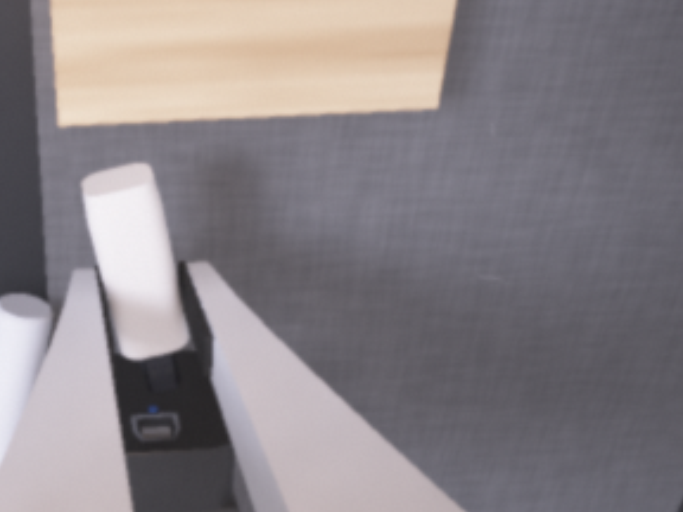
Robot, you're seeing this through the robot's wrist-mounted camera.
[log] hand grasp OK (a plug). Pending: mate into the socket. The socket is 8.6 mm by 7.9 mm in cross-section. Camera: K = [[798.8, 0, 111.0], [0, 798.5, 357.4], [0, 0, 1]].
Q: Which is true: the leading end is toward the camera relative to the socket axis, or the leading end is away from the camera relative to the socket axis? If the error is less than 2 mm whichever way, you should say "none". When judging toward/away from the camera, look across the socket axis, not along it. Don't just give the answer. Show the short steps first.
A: Leading end at (163, 382), socket at (156, 427)
Gap along the axis ≈ 7.0 mm
Pushed straight in, it lands at (163, 407)
Its miss has a component of 19.5 px away from the camera
Scale that way ≈ 2.55 px/mm
Offset = 19.5 / 2.55 = 7.6 mm
=> Away

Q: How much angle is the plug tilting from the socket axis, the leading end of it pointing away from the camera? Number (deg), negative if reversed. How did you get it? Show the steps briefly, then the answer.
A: If it were straight, the plug would be seen about 57° from end-on
It's seen about 54° from end-on
Its rear end leans 57 - 54 = 3° toward the camera, so its leading end points away from the camera
=> 3

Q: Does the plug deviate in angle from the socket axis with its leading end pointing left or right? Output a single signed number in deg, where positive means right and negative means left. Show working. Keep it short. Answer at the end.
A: Leading end at (163, 382)
50 mm back along its center line: (117, 180)
If it were straight, that would be at (165, 169)
The difference has a component of 47.6 px left
At about 5.13 px/mm, that's 47.6 / 5.13 = 9.3 mm
Its rear end leans asin(9.3 / 50) = 11° that way, so its leading end points right
=> 11

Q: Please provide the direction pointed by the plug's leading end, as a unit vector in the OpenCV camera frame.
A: [0.22, 0.80, 0.55]

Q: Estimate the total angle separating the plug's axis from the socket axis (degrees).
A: 11°
